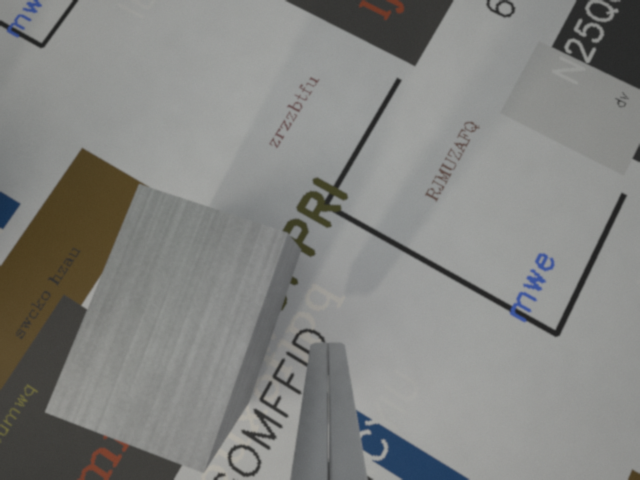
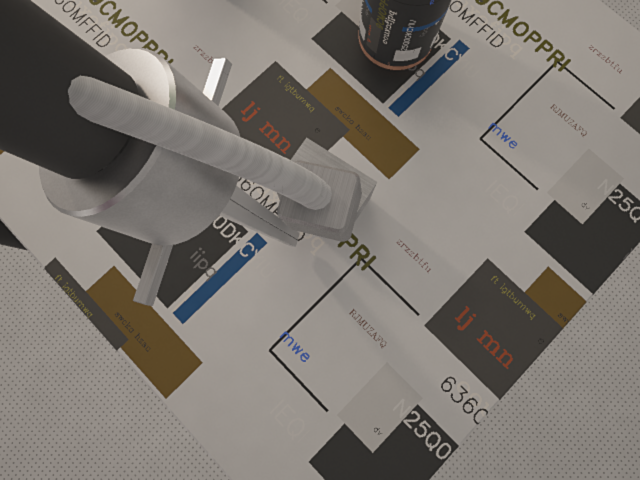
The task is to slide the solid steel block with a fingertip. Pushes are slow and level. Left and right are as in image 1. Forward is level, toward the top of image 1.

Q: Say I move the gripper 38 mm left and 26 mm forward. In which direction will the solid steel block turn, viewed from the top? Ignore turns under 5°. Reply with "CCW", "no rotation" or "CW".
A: CCW

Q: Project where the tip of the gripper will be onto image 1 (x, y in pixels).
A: [222, 272]
